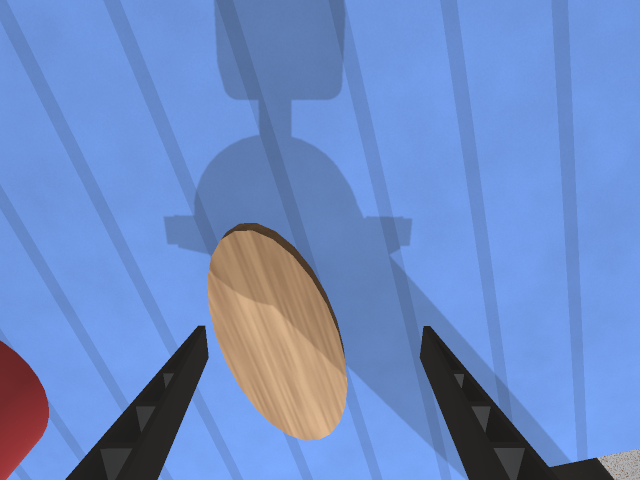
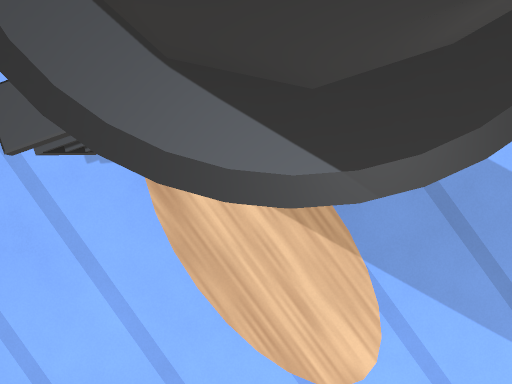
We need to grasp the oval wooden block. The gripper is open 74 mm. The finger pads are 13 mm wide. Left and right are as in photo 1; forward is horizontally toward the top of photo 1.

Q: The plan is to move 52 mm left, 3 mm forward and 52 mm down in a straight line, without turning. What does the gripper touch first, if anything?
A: Nothing
